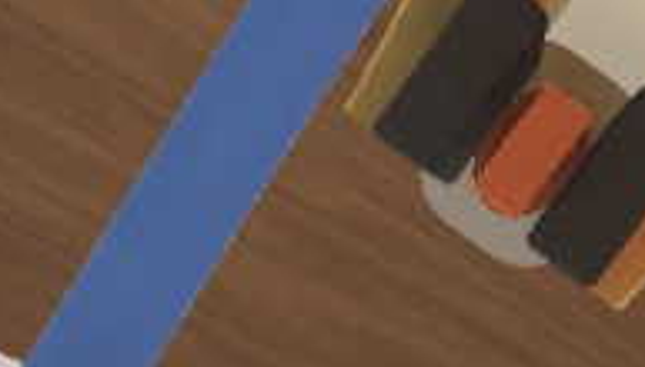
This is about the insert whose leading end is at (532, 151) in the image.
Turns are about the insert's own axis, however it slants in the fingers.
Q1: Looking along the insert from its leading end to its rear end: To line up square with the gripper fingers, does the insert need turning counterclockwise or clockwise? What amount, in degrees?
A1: 0 degrees
